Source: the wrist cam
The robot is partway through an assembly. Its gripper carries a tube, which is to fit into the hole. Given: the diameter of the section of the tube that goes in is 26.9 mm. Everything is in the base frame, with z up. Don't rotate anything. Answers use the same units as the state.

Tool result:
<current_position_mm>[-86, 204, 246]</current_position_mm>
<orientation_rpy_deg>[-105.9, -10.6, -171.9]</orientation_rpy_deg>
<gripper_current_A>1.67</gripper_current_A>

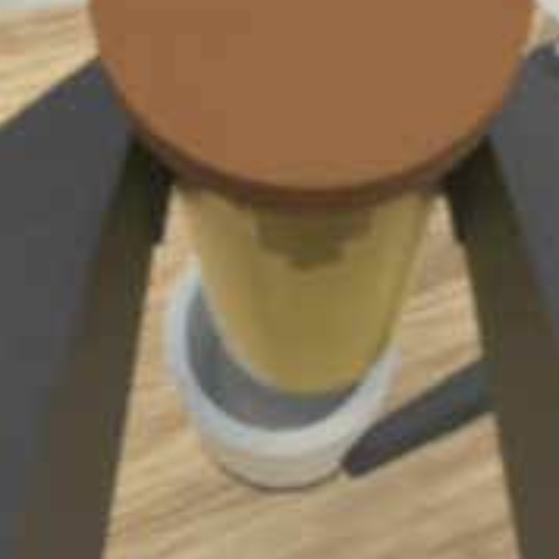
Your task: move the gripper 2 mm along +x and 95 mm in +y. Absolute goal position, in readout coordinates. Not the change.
[-84, 299, 246]
